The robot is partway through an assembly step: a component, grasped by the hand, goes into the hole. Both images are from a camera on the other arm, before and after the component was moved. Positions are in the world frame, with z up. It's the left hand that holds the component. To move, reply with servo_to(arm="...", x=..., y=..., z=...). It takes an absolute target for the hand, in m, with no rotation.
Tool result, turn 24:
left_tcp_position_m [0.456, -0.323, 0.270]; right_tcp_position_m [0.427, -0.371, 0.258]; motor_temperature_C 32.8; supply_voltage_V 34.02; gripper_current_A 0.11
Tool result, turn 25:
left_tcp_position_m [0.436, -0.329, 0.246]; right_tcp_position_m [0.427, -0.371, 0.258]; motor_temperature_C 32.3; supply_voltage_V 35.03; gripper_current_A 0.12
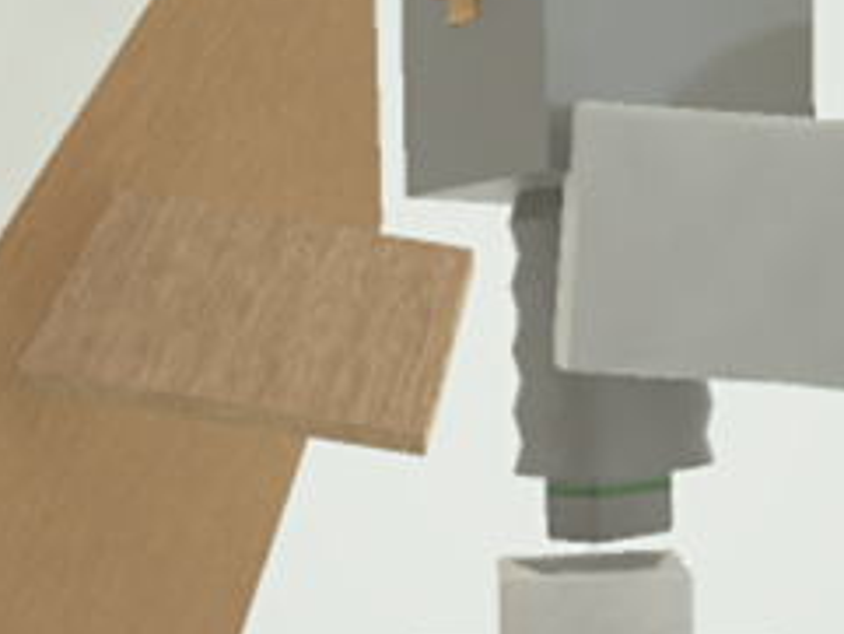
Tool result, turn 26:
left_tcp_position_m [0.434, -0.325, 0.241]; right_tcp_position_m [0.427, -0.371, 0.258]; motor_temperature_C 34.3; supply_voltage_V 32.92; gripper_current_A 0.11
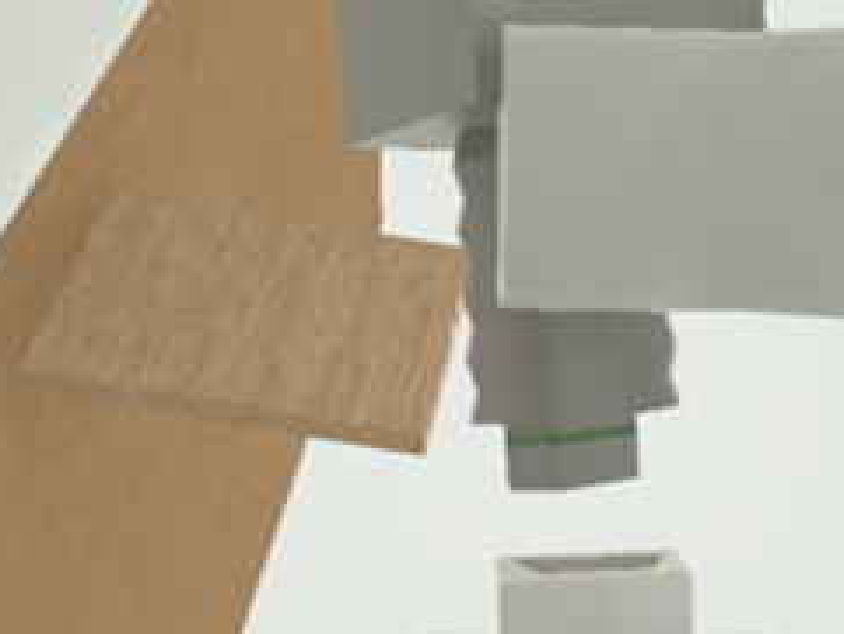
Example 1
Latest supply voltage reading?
32.92 V
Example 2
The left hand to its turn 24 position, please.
servo_to(arm="left", x=0.456, y=-0.323, z=0.270)
